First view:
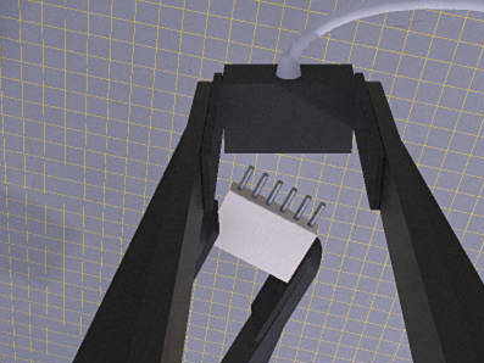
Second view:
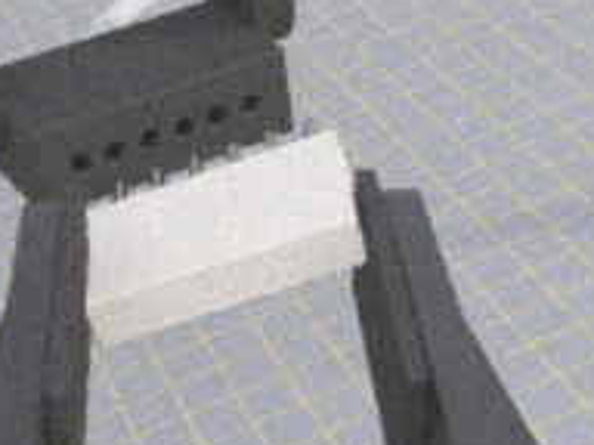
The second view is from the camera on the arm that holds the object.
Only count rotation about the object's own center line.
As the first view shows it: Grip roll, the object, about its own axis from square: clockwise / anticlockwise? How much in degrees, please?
clockwise, 18 degrees

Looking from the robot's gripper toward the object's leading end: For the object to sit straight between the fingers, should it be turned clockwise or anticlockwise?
clockwise

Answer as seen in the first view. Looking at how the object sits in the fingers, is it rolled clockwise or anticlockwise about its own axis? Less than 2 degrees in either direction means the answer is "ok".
clockwise
